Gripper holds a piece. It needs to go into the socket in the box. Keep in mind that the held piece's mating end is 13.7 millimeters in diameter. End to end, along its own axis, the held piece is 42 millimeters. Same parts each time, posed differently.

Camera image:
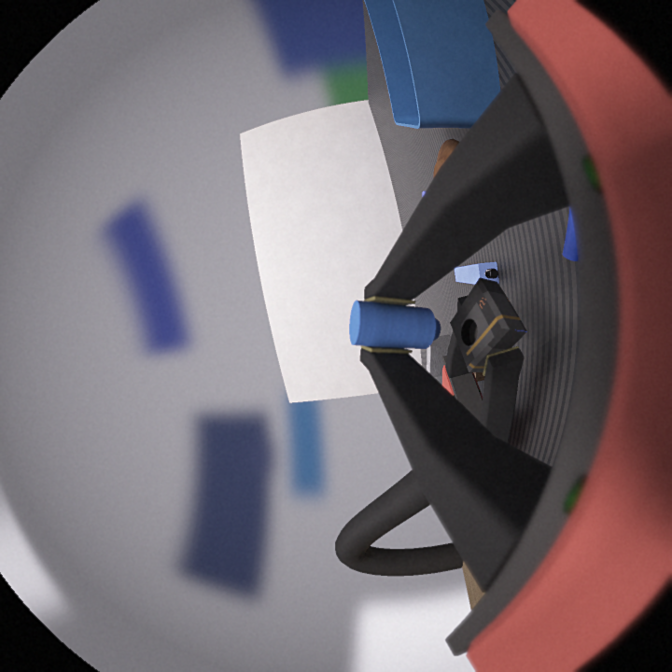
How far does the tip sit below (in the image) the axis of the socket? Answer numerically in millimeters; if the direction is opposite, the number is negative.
0.0
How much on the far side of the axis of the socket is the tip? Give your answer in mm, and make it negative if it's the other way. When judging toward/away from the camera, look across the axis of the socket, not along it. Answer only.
-0.5
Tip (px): (435, 329)
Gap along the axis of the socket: 22.1 mm

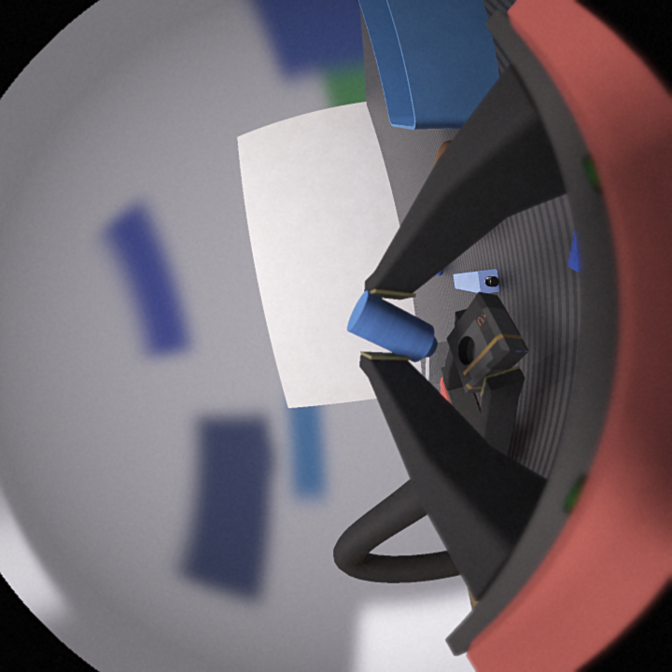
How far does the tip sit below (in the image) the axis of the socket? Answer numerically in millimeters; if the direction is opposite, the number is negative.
-0.5
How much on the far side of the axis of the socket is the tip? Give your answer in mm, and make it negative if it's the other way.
6.9
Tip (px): (431, 348)
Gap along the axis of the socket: 17.2 mm

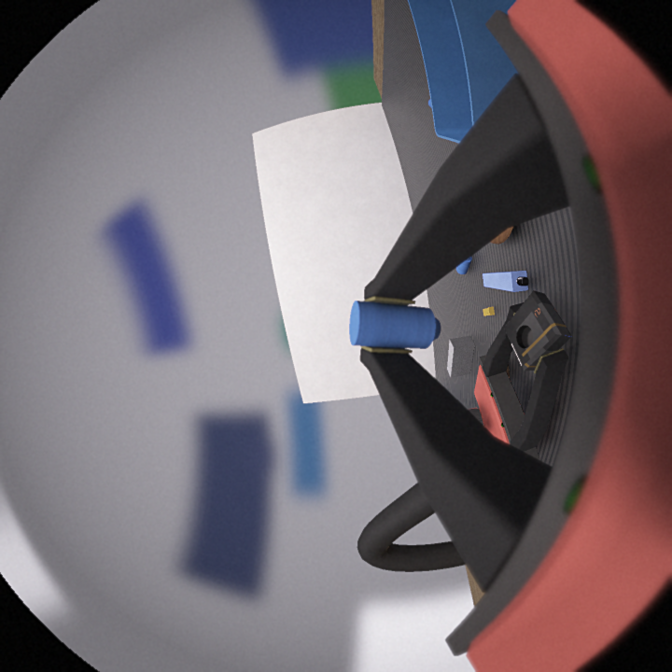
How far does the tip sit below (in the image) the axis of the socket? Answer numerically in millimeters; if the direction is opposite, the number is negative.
0.0
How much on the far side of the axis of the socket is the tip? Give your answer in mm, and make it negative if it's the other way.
0.0
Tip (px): (435, 329)
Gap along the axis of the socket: 69.7 mm

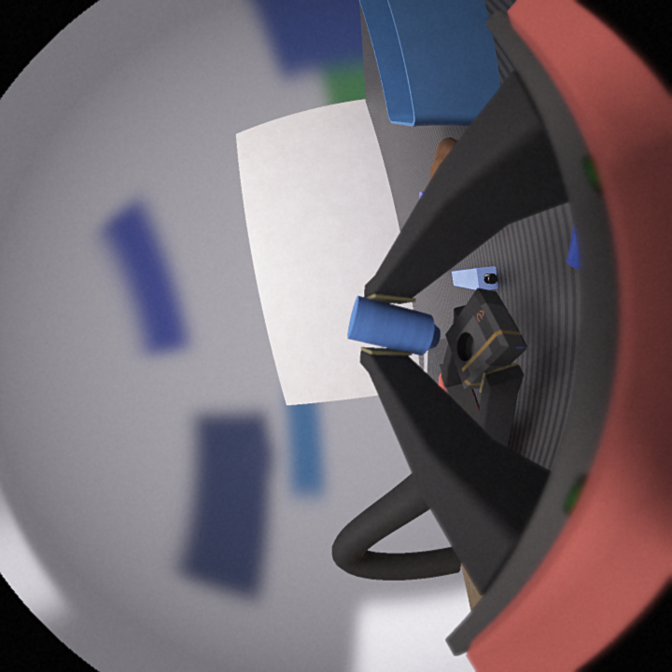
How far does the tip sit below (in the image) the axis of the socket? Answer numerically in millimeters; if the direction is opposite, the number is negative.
-3.6
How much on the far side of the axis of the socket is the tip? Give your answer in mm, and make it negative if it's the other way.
3.8
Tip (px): (435, 337)
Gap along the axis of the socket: 15.8 mm

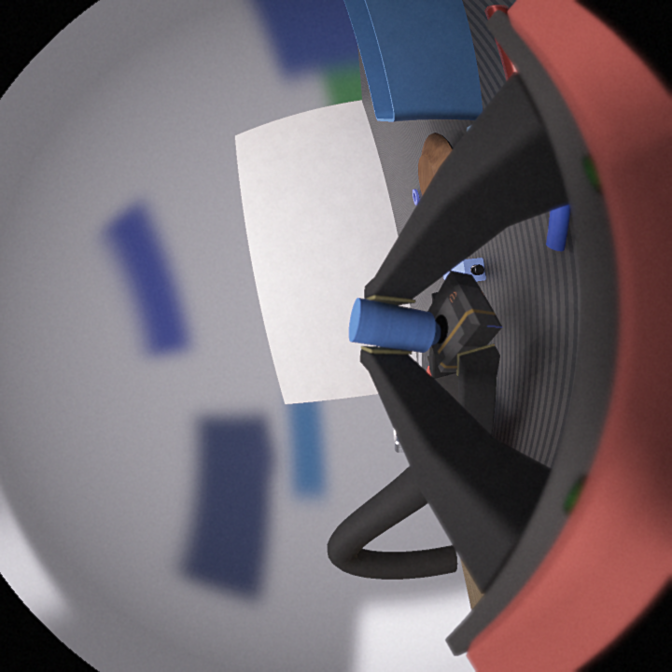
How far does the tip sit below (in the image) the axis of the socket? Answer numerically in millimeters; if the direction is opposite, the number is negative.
2.6
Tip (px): (435, 334)
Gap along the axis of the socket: 2.9 mm

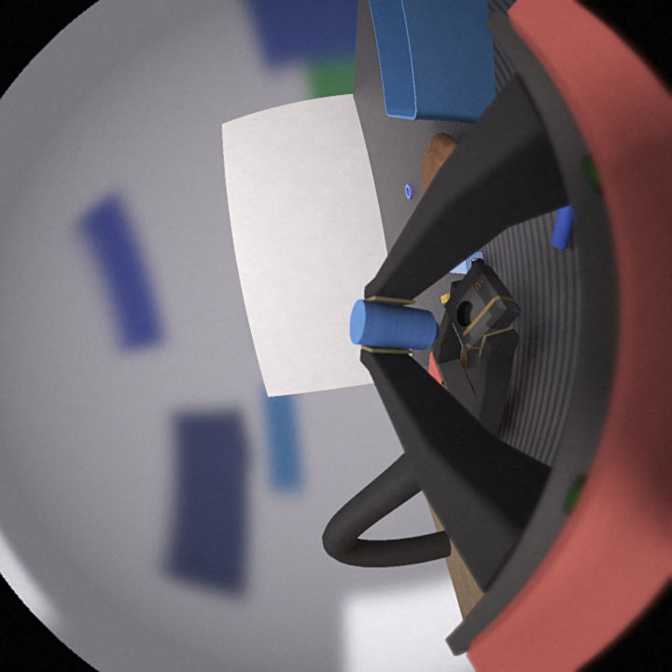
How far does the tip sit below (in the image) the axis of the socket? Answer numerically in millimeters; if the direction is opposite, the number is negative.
11.0
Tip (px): (433, 331)
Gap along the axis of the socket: 21.9 mm

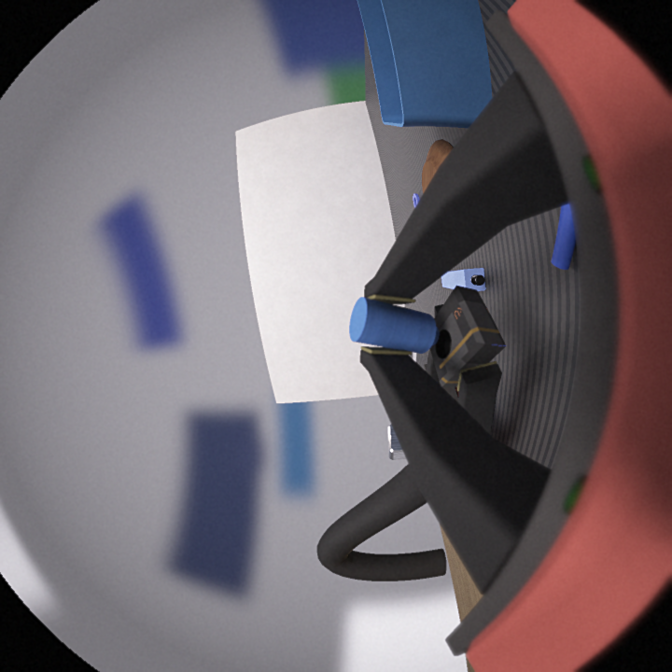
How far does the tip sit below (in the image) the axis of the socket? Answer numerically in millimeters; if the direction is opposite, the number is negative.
-3.7
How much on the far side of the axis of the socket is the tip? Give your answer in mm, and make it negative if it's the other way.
4.7
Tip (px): (432, 335)
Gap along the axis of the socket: 3.6 mm

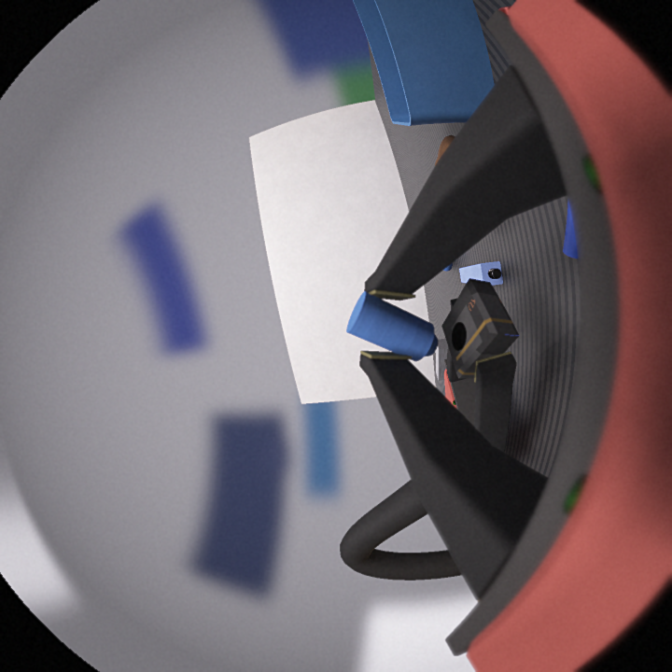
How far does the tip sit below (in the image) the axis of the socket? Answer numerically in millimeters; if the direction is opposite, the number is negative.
5.9
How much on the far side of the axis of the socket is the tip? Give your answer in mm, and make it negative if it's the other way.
1.2
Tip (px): (432, 346)
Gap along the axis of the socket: 14.5 mm
